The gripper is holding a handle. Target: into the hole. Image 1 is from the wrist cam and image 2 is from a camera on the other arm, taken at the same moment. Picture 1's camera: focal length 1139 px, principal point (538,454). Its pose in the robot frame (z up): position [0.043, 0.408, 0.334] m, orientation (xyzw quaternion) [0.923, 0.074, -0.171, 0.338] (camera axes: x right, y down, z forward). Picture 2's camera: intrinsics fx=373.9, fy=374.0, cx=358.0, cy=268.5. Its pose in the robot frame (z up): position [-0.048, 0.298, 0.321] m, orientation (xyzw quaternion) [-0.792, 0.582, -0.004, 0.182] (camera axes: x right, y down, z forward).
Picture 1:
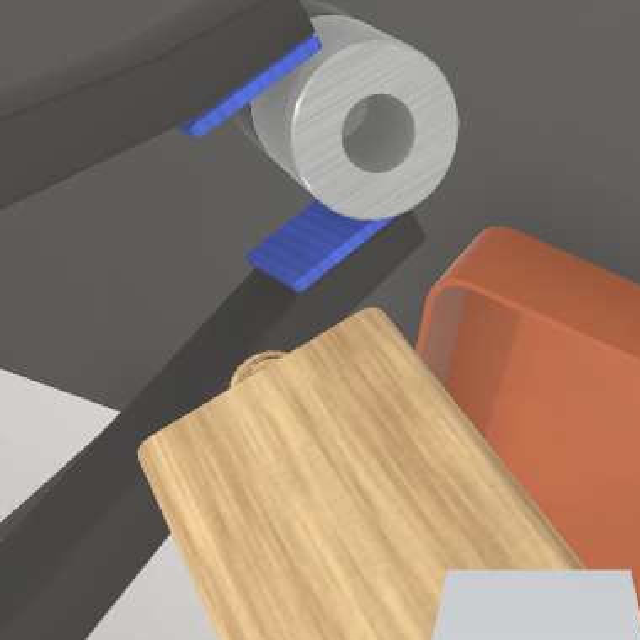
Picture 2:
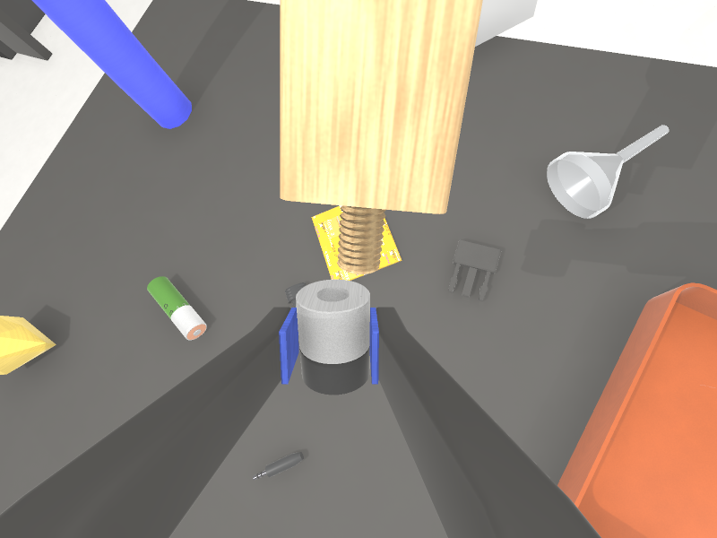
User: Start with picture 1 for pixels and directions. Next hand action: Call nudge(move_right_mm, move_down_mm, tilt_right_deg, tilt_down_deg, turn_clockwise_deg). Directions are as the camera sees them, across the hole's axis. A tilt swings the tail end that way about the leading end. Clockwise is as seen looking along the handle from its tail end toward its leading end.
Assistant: nudge(26.0, -21.2, 0, -6, 0)
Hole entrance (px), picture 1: (379,134)
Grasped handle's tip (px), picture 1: (267,383)
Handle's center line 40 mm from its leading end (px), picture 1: (391,587)
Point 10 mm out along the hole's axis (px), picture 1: (407,153)
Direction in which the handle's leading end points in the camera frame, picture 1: [-0.47, -0.55, 0.69]
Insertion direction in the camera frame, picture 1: [-0.48, -0.47, 0.74]
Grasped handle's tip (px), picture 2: (358,265)
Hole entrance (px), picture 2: (333,294)
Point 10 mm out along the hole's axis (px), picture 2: (332,266)
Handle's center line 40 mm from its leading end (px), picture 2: (375,68)
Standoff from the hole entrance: 23.5 mm
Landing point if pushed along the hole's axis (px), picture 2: (359,351)
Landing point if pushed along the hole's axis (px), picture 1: (215,312)
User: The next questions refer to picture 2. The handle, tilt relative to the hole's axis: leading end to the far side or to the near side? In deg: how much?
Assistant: Far side, 3 degrees
